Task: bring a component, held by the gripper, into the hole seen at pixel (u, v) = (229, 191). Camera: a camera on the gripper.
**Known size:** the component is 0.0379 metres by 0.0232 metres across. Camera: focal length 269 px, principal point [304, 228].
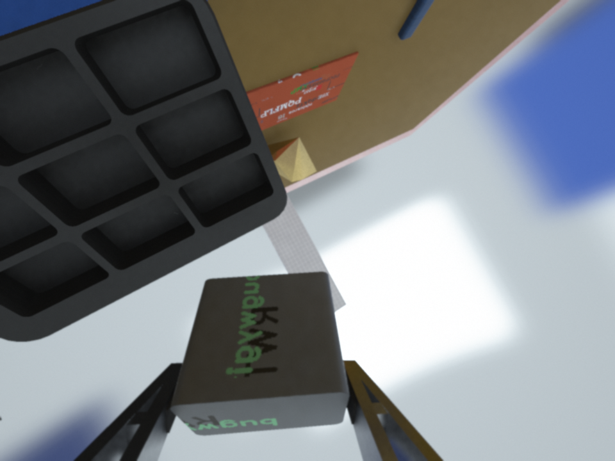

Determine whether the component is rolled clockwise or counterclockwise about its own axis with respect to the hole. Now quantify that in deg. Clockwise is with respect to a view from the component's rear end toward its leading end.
clockwise, 15 degrees
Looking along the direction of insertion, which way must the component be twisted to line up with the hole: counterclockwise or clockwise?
counterclockwise
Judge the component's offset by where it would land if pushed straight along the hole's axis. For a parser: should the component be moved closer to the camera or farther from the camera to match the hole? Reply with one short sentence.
It should be moved closer to the camera.
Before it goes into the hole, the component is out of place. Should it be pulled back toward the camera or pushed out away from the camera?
Pulled back
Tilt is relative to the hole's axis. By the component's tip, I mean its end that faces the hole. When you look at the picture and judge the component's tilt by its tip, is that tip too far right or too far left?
The tip is too far right.
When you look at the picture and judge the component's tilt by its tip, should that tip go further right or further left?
The tip should go further left.
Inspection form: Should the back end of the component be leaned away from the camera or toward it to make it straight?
The back end should be leaned 3° toward the camera.
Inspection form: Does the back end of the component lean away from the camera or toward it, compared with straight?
The back end leans 3° away from the camera.
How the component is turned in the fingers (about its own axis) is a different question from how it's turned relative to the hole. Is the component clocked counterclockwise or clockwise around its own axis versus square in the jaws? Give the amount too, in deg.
counterclockwise, 7 degrees
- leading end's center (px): [270, 297]
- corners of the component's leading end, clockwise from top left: [202, 278], [329, 270], [326, 313], [219, 320]
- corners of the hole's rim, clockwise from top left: [175, 189], [256, 150], [275, 193], [204, 229]
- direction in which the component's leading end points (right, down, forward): [-0.07, -0.64, 0.76]
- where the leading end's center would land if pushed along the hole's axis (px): [235, 215]
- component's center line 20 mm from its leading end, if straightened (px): [292, 349]
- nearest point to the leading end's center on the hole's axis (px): [264, 268]
